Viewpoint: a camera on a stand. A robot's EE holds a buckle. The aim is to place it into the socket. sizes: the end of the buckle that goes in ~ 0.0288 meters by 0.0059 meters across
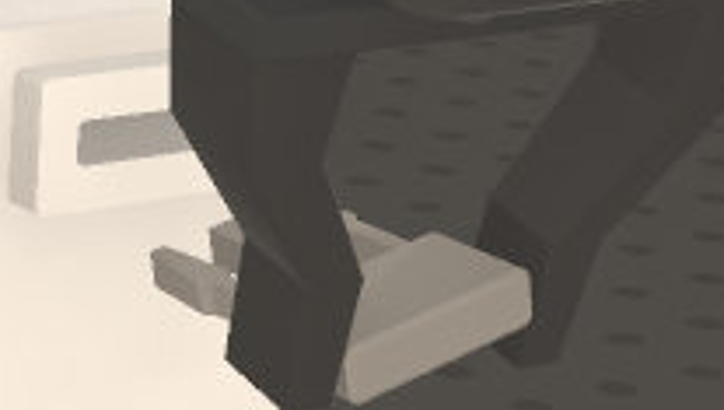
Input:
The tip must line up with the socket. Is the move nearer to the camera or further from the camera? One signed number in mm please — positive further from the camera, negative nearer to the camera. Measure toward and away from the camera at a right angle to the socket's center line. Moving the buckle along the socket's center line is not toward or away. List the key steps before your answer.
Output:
Tip at [224, 239], socket at [161, 133]
Gap along the axis ≈ 14.4 mm
Pushed straight in, it lands at [165, 212]
Its miss has a component of 35.0 px further from the camera
Scale that way ≈ 5.23 px/mm
Offset = 35.0 / 5.23 = 6.7 mm
Final answer: -6.7
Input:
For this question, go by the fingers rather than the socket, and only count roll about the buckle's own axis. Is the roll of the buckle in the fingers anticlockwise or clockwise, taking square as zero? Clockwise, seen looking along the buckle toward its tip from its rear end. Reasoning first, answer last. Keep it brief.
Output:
Across its tip, its midline runs from [222, 220] to [226, 257]
Square in the fingers, that would run from [225, 219] to [223, 258]
So it's rolled about 13° anticlockwise
Final answer: anticlockwise
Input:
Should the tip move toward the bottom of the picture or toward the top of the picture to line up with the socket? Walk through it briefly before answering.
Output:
Tip at [224, 239], socket at [161, 133]
Gap along the axis ≈ 14.4 mm
Pushed straight in, it lands at [165, 212]
Its miss has a component of 71.6 px toward the bottom of the picture
Scale that way ≈ 6.85 px/mm
Offset = 71.6 / 6.85 = 10.5 mm
Final answer: up
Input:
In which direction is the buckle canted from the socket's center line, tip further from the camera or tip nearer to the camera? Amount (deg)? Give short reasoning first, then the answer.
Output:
If it were straight, the buckle would be seen about 41° from end-on
It's seen about 41° from end-on
Its rear end leans 41 - 41 = 0°
Final answer: 0°
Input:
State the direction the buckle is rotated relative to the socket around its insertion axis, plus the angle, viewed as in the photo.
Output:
counterclockwise, 13°
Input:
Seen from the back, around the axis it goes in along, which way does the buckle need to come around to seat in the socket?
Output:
Clockwise
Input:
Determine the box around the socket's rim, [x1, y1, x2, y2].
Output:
[76, 99, 243, 167]
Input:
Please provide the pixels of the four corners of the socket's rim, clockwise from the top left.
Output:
[78, 121], [243, 99], [240, 144], [76, 167]
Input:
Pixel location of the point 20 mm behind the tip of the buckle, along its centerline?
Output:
[310, 277]
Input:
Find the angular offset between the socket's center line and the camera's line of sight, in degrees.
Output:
40°
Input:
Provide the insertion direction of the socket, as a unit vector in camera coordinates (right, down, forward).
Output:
[-0.61, -0.32, 0.72]
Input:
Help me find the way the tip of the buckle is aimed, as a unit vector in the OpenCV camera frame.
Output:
[-0.61, -0.32, 0.72]
